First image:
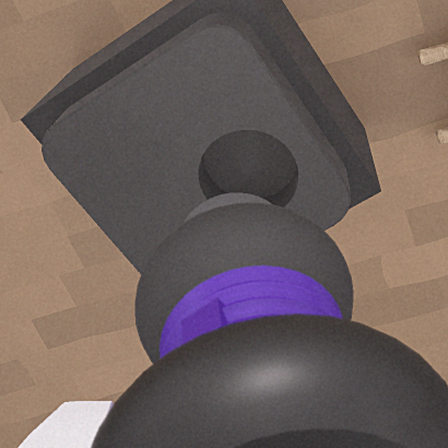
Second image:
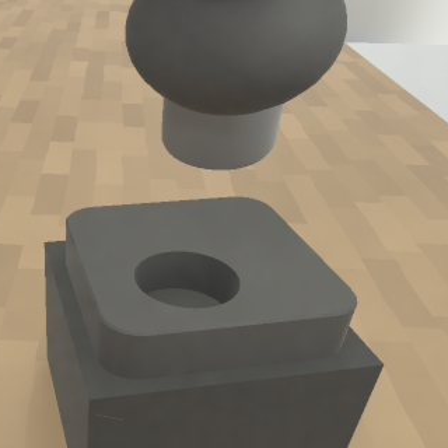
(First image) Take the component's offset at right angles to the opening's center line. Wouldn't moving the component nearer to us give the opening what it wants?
No
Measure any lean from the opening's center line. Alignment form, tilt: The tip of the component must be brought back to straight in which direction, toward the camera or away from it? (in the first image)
The tip must be brought back 2° toward the camera.
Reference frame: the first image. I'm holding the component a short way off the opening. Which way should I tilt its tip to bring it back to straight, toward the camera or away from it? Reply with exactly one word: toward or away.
toward
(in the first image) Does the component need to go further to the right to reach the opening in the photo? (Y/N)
Y
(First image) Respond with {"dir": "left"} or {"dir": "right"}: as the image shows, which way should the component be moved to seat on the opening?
{"dir": "right"}
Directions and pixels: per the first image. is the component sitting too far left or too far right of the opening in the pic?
too far left
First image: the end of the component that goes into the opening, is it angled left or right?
left
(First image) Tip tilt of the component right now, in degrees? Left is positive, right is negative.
+10°
